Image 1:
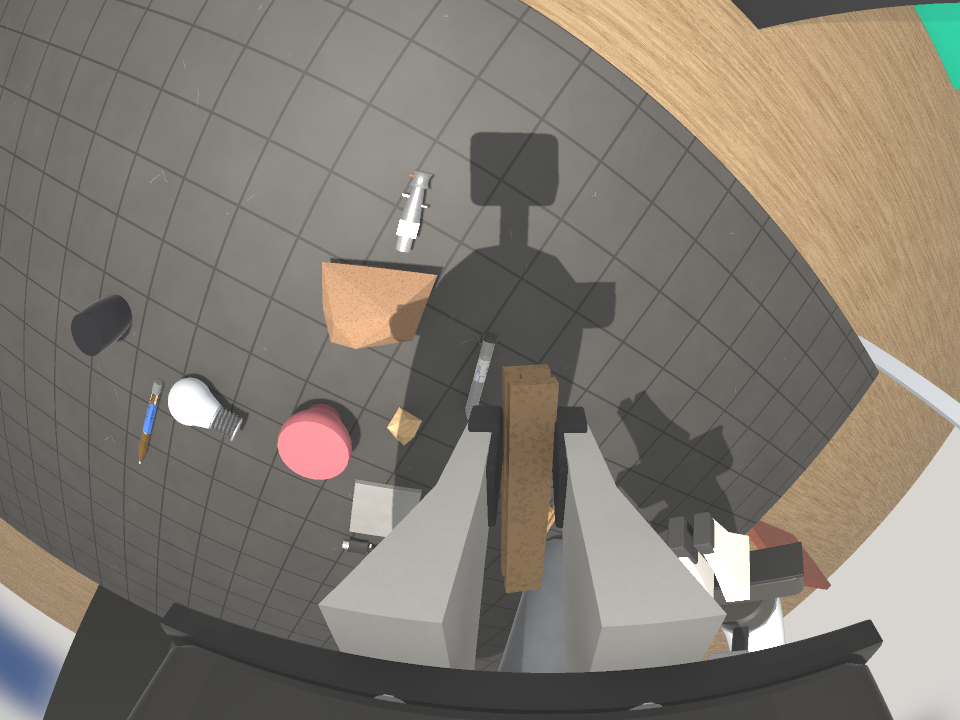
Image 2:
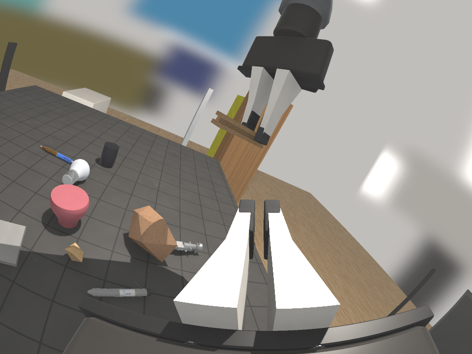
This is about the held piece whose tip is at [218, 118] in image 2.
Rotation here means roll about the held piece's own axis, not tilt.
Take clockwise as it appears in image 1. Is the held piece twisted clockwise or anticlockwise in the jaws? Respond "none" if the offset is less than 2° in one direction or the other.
Anticlockwise

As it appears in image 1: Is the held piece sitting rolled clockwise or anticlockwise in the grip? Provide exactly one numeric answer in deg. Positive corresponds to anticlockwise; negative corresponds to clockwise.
12.1

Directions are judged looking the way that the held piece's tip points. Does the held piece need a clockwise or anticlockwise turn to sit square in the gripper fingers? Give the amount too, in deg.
12.1° clockwise
